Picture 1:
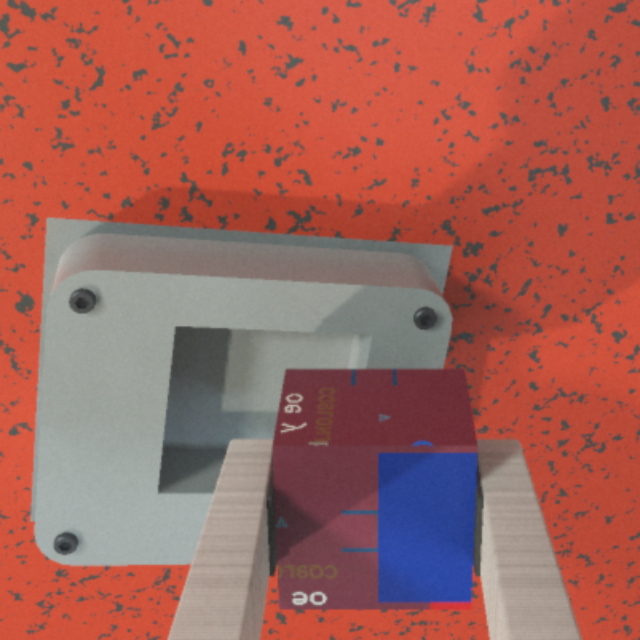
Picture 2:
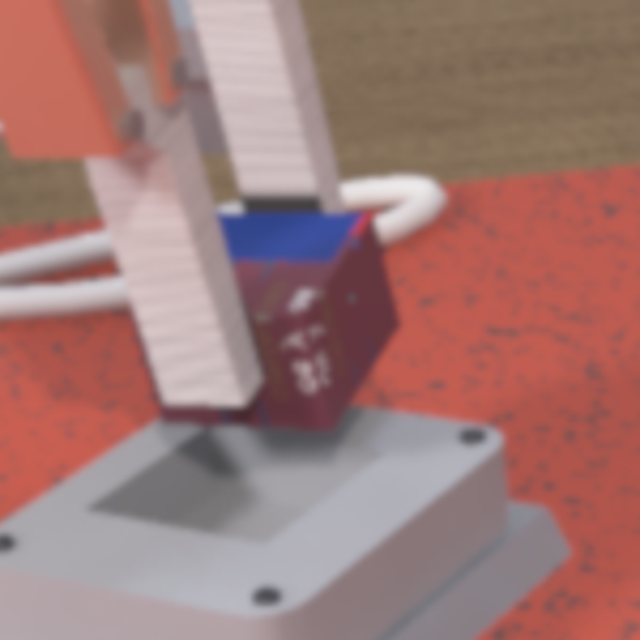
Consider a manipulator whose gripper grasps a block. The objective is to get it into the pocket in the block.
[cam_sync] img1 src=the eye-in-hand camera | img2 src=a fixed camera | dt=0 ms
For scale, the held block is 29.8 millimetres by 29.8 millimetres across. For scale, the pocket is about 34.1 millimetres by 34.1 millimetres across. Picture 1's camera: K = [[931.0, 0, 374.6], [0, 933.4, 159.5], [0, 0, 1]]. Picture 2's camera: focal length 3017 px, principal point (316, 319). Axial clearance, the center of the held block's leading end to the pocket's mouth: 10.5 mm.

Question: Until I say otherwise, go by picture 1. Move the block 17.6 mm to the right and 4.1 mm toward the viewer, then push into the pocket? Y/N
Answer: No. That move goes the wrong way. Swing the block's tail end 10° to the right and 4° away from the viewer, pivoting on its leading end. Twist it 9° clockwise, as seen from its tail end. Move the block 17.6 mm to the left and 4.1 mm toward the viewer. Then guide it straight in.
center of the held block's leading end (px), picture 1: (375, 445)
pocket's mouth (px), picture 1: (264, 414)
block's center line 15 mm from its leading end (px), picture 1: (375, 503)
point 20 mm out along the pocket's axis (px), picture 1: (274, 490)
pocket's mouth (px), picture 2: (236, 481)
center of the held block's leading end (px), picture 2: (283, 374)
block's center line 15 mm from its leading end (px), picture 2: (261, 294)
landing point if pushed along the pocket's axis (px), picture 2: (290, 434)
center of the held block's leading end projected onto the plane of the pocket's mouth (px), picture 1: (364, 408)
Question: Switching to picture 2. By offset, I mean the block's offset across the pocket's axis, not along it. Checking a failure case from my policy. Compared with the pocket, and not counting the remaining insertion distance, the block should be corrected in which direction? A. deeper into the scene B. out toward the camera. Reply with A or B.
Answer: B
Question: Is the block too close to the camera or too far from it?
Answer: Too far
